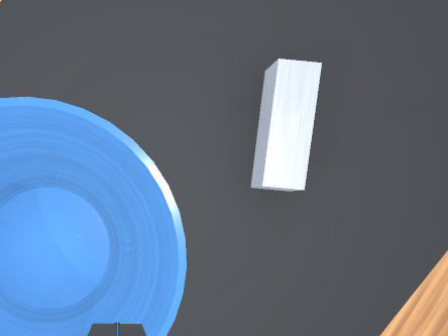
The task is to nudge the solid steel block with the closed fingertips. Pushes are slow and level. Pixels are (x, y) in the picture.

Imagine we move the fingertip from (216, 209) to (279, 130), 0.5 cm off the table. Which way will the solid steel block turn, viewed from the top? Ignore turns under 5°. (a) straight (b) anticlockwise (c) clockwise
b
